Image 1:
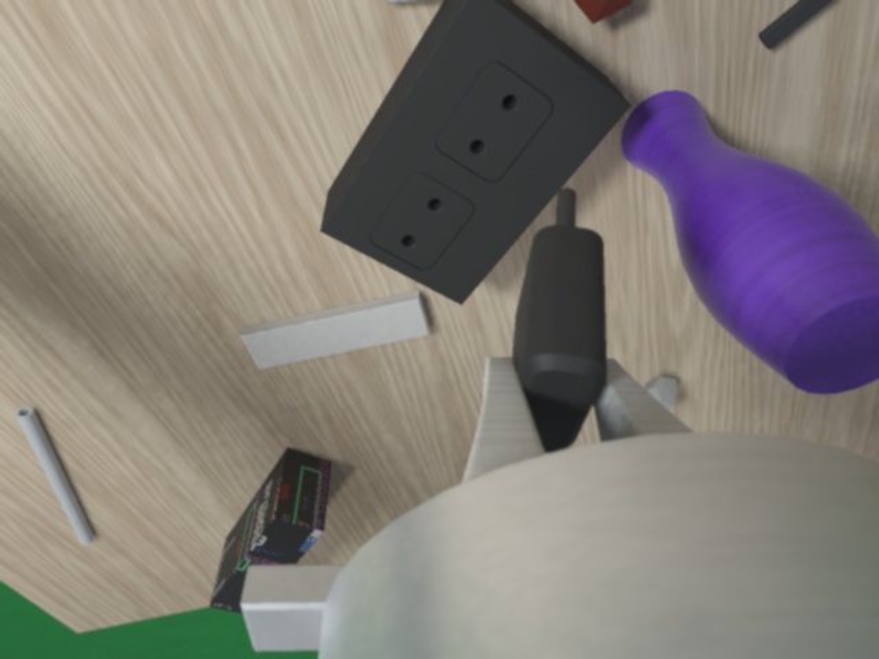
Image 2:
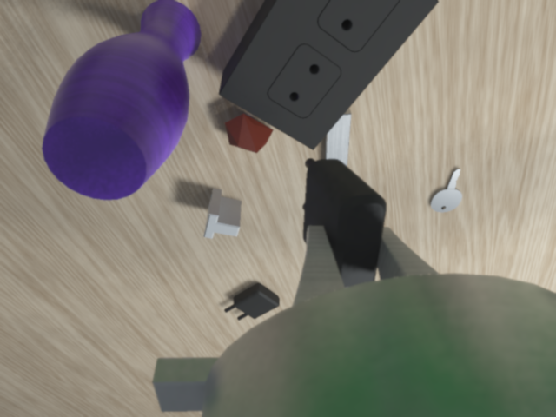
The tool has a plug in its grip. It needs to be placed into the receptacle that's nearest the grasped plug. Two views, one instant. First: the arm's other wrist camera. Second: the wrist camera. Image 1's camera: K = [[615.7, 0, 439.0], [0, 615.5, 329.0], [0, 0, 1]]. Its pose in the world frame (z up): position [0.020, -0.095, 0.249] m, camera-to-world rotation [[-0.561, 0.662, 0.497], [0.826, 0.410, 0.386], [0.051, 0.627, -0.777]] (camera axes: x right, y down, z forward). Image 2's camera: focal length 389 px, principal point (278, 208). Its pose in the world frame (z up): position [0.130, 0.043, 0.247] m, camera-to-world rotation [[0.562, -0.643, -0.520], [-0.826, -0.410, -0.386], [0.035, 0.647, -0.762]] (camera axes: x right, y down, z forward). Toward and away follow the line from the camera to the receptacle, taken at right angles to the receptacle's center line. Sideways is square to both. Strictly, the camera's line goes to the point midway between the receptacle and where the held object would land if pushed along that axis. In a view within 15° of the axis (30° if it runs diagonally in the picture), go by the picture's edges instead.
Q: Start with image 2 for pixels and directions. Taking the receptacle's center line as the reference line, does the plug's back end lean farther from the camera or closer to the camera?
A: closer
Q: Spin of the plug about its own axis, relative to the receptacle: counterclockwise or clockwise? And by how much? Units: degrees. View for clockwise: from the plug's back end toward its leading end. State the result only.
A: counterclockwise, 31°
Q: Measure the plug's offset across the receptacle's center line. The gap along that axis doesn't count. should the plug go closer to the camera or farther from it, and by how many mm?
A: closer to the camera, 6 mm
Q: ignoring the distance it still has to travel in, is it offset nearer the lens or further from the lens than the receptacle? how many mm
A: further from the lens, 6 mm
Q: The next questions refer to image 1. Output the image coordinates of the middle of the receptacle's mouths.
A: (493, 125)
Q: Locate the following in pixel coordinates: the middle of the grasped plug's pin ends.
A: (558, 224)
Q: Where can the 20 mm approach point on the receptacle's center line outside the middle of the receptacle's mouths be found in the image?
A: (500, 148)
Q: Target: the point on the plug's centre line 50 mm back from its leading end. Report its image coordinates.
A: (551, 404)
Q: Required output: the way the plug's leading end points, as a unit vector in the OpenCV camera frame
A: [0.14, -0.79, 0.59]
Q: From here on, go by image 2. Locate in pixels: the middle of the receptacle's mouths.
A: (303, 83)
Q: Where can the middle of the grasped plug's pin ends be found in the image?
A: (308, 184)
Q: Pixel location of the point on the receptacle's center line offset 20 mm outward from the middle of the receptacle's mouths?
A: (307, 98)
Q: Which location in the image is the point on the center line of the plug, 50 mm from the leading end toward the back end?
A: (357, 247)
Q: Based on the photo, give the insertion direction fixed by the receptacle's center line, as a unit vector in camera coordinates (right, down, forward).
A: [-0.03, -0.65, 0.76]
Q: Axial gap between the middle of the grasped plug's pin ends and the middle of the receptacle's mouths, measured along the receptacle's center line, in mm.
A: 85 mm
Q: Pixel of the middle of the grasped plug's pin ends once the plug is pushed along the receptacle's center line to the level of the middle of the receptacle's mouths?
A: (294, 96)
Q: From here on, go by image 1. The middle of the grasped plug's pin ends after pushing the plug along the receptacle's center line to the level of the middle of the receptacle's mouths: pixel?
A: (509, 103)
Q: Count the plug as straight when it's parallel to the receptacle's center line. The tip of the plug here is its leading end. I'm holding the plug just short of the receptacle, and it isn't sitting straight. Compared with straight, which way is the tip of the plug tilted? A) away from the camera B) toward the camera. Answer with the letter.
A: B
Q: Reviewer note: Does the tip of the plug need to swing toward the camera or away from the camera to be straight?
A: The tip needs to swing 9° away from the camera.
